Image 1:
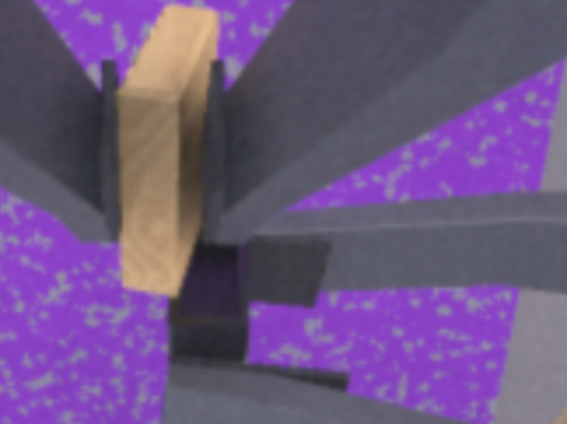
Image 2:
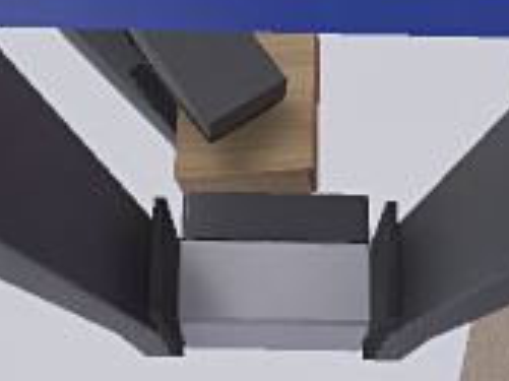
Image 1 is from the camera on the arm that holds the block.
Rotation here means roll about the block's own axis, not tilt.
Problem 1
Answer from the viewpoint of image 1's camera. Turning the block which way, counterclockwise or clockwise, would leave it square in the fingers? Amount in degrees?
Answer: Counterclockwise, 14°
